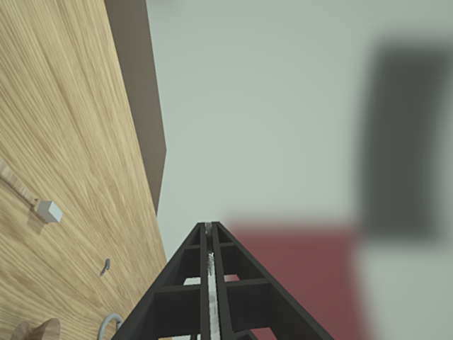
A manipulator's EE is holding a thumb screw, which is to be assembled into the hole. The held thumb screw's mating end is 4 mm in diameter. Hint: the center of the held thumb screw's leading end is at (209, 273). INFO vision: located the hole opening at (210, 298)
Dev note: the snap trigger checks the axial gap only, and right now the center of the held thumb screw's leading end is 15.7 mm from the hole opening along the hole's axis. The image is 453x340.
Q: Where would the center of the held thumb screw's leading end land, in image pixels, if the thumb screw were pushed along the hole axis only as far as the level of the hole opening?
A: (209, 293)
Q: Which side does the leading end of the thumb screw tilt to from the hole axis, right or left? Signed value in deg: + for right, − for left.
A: -1
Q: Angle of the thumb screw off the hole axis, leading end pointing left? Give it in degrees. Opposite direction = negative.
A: 1
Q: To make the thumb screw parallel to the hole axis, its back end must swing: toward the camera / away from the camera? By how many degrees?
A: 0 degrees
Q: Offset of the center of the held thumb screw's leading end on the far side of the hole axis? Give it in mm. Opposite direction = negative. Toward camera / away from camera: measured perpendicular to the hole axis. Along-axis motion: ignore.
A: 3
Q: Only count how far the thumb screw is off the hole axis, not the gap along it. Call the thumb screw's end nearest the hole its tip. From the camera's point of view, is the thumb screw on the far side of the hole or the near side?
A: The far side
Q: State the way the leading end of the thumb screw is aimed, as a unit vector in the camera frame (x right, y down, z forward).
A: [-0.03, 0.87, 0.49]
